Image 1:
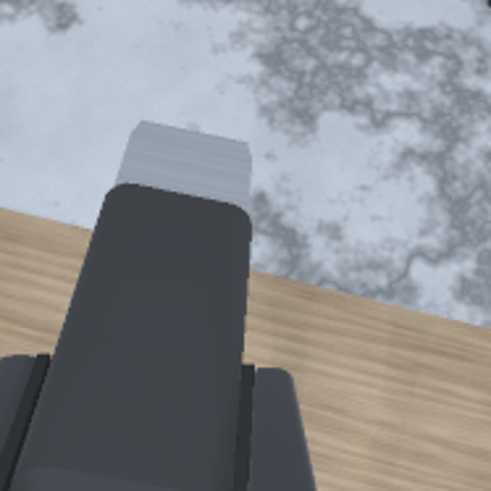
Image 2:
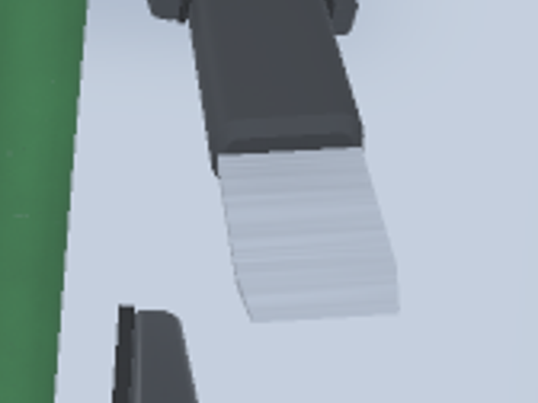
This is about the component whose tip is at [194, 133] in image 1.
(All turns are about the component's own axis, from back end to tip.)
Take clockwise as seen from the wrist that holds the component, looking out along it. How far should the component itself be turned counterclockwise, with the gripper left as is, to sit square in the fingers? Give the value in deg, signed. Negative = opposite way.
+10
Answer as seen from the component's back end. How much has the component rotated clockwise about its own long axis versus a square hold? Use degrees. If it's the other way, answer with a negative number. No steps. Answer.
+10
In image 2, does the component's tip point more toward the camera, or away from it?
toward
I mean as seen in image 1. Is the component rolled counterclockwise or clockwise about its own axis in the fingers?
clockwise
